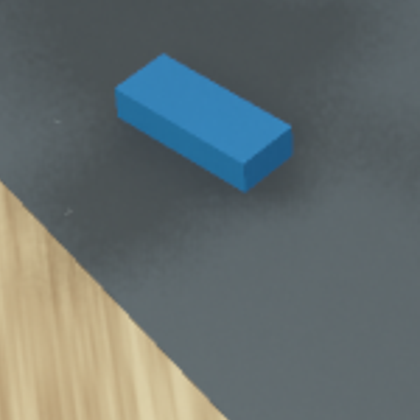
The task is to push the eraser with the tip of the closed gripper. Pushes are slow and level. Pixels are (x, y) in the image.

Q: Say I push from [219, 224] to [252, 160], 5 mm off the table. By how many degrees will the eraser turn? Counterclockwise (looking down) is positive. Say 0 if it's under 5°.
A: 24
